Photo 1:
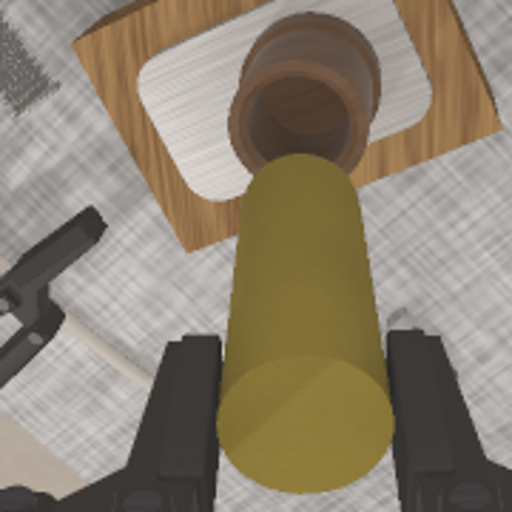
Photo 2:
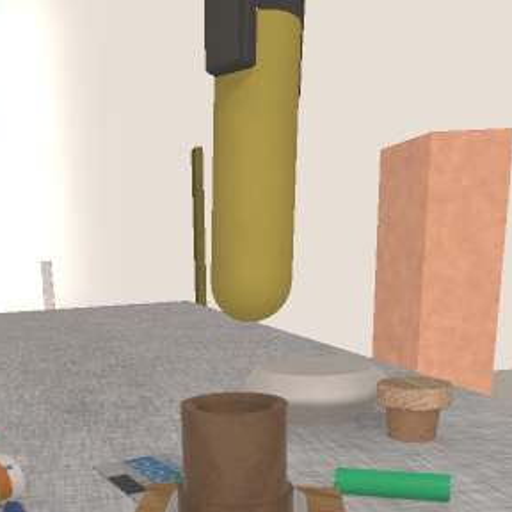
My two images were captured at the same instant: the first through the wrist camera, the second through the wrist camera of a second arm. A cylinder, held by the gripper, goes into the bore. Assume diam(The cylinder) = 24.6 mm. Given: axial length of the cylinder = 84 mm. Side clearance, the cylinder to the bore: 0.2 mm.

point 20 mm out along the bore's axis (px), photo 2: (232, 340)
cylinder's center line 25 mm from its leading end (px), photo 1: (301, 241)
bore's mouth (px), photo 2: (233, 402)
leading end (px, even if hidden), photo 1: (300, 190)
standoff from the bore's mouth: 25.6 mm

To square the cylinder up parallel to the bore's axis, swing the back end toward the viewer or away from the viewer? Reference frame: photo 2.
toward

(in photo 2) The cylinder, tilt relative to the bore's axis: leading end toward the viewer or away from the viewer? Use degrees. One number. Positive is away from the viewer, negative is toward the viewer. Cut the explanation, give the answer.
-6
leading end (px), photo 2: (249, 321)
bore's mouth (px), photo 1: (297, 128)

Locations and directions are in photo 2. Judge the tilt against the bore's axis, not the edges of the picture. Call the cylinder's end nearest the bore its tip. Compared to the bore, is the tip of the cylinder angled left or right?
Left.

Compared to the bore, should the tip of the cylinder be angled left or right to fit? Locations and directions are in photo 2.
Right.
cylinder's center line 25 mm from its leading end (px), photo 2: (252, 238)
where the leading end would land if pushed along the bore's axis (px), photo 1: (311, 146)
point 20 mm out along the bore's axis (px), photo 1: (288, 160)
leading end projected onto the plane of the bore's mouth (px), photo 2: (250, 402)
